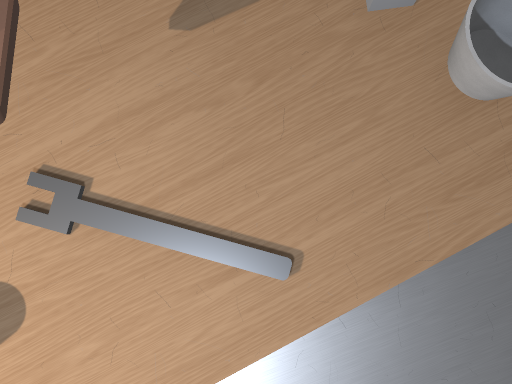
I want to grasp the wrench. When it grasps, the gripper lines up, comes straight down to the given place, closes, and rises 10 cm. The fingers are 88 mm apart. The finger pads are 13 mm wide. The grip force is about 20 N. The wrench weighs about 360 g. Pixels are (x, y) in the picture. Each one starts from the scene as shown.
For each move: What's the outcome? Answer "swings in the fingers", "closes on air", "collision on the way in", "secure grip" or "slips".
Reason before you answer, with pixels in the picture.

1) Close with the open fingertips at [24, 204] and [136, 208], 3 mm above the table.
Way in: a finger hits the wrench at [21, 210].
Answer: collision on the way in

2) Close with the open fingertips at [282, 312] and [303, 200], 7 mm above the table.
Way in: clear.
The fingers overlap it by 4 mm from their tips.
Width at the pads: 17 mm
Once gripped, the pads press on it head-on.
Weight: about 360 g
Center of mass: [144, 229], 116 mm horizontally from the middle of where it's gripped
That's more twist than the pads can resist.
Answer: swings in the fingers
